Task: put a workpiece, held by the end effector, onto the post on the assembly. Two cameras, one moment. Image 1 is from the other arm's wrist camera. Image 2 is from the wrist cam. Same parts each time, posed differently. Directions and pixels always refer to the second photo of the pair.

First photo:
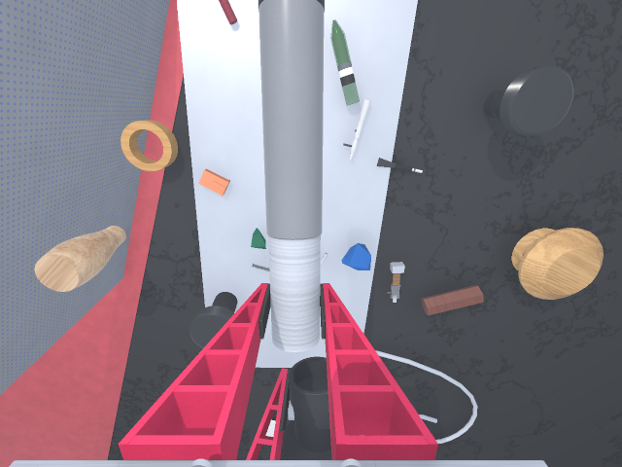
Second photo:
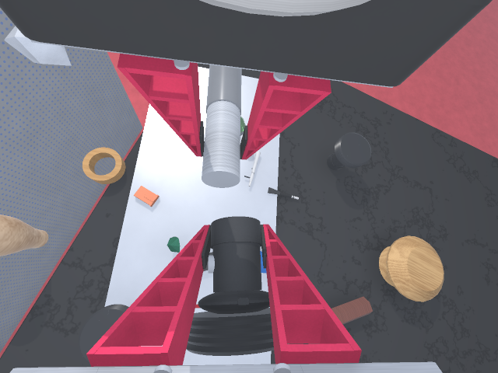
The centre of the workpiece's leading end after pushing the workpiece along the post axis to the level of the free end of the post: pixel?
[236, 185]

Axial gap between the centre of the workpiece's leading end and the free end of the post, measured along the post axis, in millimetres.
27.3 mm

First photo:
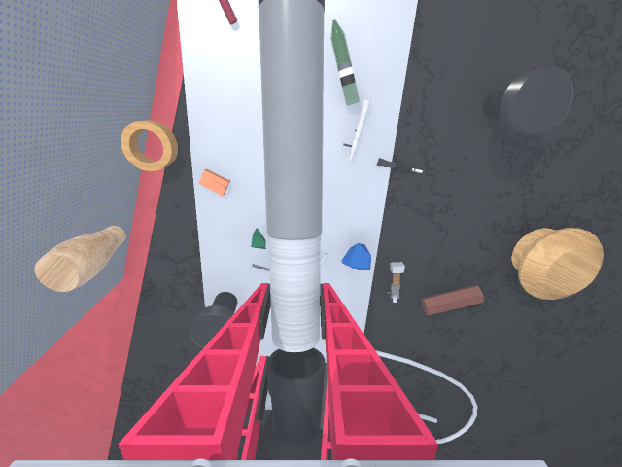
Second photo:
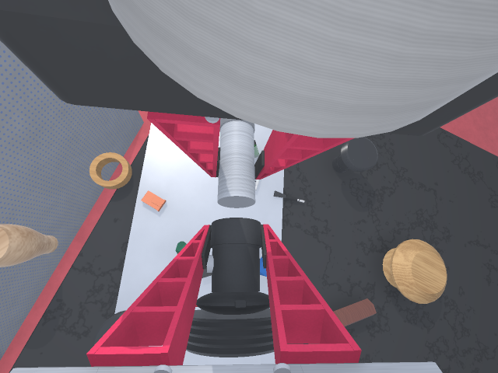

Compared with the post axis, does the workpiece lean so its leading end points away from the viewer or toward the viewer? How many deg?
0.0 degrees

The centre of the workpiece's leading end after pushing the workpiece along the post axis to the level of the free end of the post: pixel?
[236, 202]

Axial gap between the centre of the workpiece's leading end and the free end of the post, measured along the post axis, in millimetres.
14.4 mm

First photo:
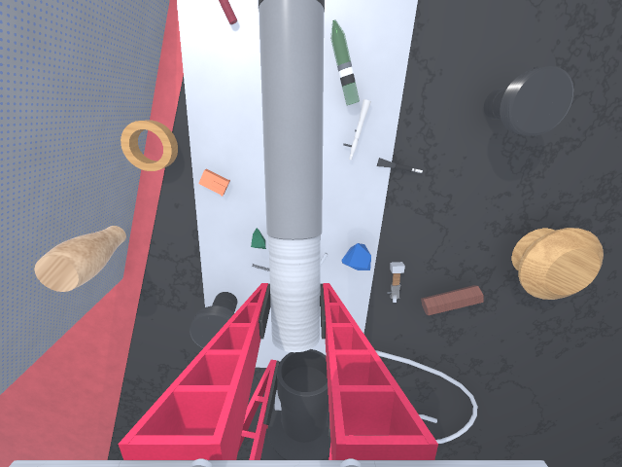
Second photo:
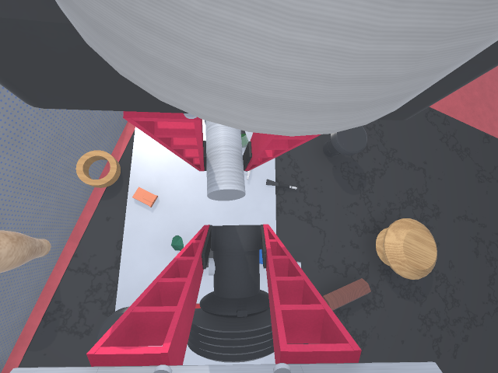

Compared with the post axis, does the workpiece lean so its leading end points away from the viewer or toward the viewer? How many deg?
Toward, 10.0 degrees

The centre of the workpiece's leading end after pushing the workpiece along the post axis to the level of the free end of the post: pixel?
[234, 195]

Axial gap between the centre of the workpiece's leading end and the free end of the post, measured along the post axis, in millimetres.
20.1 mm

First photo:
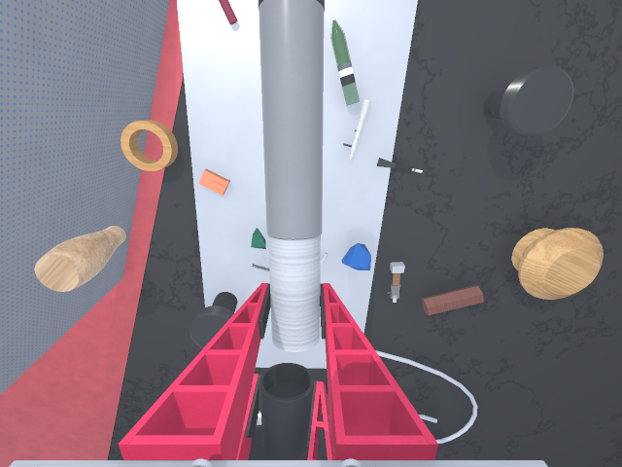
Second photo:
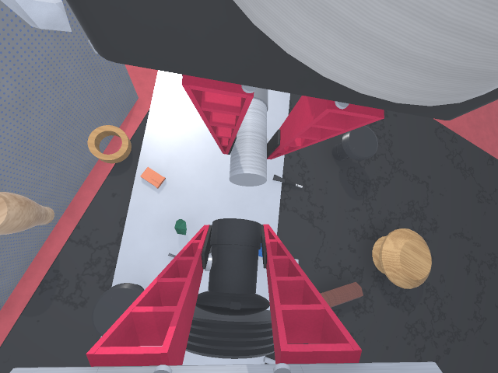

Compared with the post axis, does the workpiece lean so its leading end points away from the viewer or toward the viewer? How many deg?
Away, 1.9 degrees

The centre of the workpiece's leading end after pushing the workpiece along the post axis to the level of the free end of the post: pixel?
[238, 181]

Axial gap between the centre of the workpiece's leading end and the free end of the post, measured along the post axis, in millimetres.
29.2 mm
